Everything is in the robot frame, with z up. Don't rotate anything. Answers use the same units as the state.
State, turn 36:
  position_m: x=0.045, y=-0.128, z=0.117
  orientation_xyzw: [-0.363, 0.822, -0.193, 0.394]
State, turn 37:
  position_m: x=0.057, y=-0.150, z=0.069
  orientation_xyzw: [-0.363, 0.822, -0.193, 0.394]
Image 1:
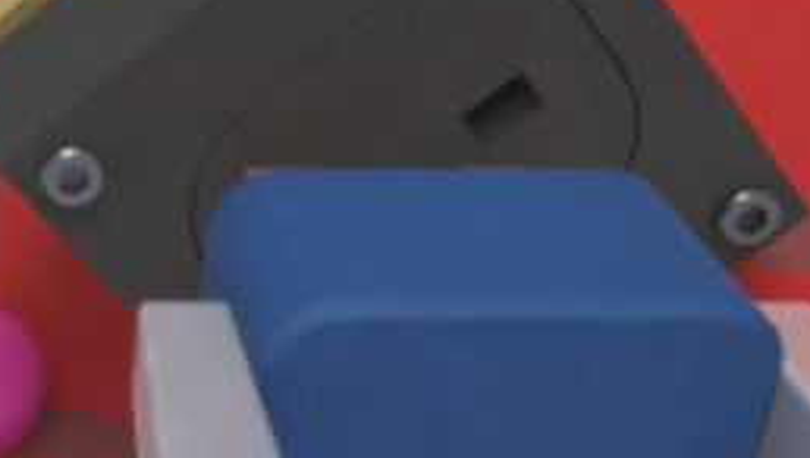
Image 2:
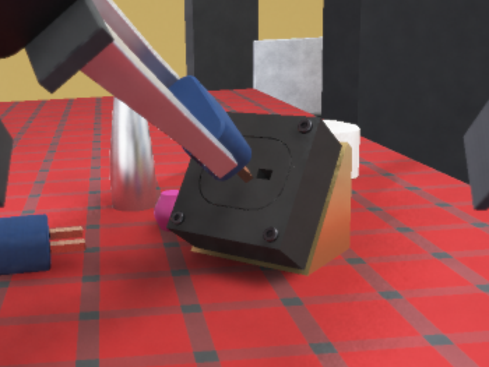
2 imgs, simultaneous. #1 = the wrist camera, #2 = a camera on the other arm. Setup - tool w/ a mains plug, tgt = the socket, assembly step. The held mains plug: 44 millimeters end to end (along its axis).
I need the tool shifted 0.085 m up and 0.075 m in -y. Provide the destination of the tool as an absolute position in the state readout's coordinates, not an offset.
x=0.057, y=-0.225, z=0.154
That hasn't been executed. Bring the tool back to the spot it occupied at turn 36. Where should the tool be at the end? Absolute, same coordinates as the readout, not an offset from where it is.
x=0.045, y=-0.128, z=0.117
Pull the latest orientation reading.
[-0.363, 0.822, -0.193, 0.394]
